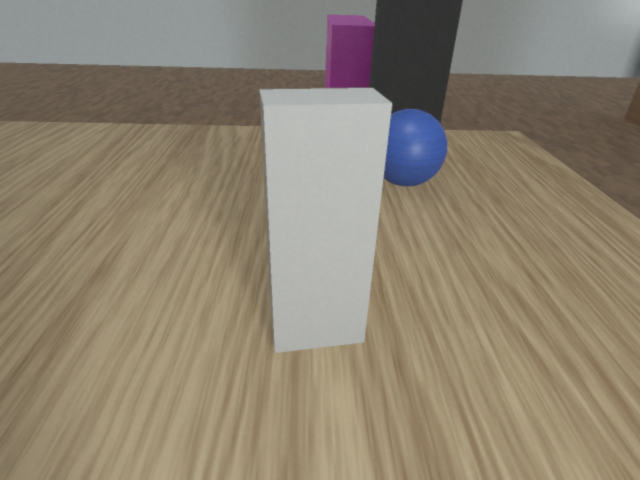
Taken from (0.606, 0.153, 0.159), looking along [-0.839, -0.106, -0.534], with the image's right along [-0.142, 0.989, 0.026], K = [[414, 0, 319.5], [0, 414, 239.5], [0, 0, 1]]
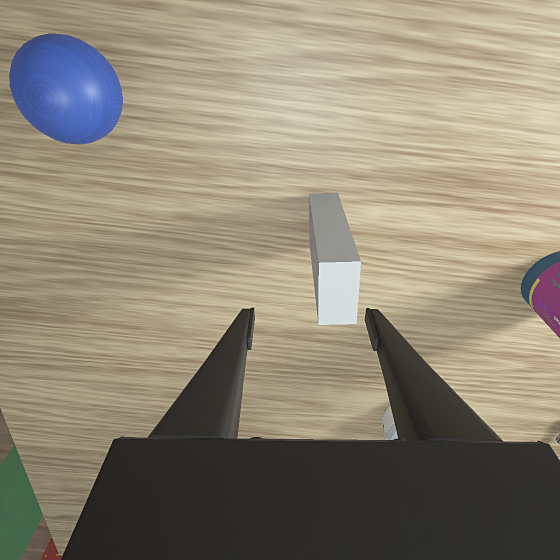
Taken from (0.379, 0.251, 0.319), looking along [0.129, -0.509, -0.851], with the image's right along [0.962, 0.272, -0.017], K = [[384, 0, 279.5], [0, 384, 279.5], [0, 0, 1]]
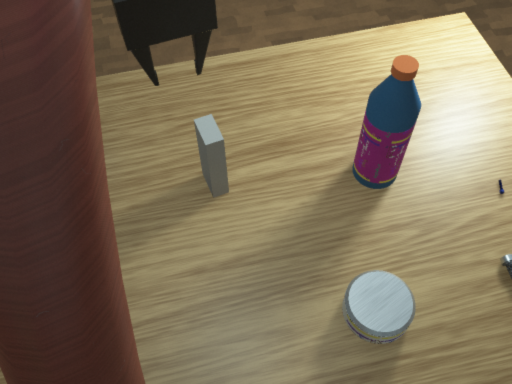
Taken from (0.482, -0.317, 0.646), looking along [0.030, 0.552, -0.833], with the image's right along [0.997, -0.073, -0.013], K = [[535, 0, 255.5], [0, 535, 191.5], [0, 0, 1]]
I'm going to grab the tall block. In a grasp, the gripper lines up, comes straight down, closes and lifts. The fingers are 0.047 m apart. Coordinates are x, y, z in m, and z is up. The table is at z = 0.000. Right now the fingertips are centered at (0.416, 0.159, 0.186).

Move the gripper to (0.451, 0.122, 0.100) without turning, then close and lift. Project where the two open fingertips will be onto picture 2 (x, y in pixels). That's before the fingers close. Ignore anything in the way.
(300, 291) and (369, 291)

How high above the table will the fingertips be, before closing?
0.100 m

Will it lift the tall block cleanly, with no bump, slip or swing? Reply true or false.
true

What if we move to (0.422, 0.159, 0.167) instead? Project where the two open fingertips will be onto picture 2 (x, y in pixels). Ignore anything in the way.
(270, 292) and (370, 293)

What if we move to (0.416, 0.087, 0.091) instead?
(240, 311) and (304, 311)

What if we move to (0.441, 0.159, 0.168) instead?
(309, 302) and (408, 303)

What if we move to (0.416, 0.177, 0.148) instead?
(269, 238) and (365, 238)

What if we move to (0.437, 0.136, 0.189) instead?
(285, 367) and (388, 367)

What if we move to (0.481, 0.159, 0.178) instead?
(391, 334) and (492, 335)

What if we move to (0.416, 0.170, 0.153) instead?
(265, 254) and (362, 254)

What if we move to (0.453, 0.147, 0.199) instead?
(330, 372) and (440, 373)
